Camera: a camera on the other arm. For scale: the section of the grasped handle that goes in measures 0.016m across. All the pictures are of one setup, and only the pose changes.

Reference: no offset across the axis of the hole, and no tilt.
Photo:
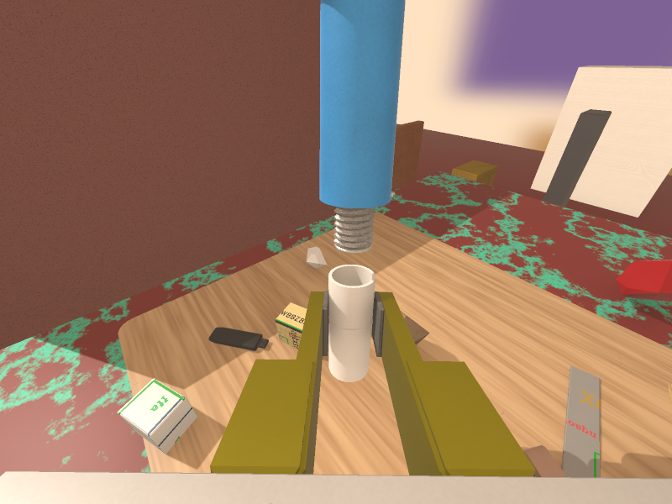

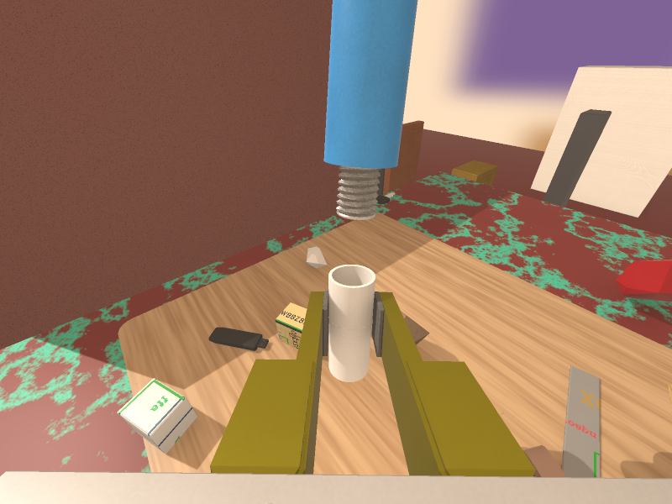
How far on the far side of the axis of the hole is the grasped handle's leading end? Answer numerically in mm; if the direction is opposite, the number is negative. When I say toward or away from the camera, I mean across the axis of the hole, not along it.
1.7
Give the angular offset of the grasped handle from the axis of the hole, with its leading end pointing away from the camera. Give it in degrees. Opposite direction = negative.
-1
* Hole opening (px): (352, 275)
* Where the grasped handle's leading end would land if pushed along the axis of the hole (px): (353, 273)

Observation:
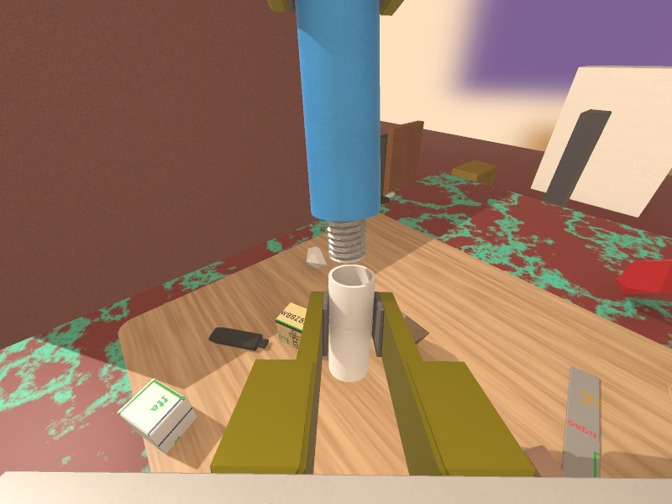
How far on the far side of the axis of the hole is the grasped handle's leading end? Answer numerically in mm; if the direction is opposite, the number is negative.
0.2
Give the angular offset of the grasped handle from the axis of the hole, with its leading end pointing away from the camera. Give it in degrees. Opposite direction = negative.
0
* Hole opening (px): (352, 275)
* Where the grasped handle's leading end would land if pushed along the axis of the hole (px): (346, 274)
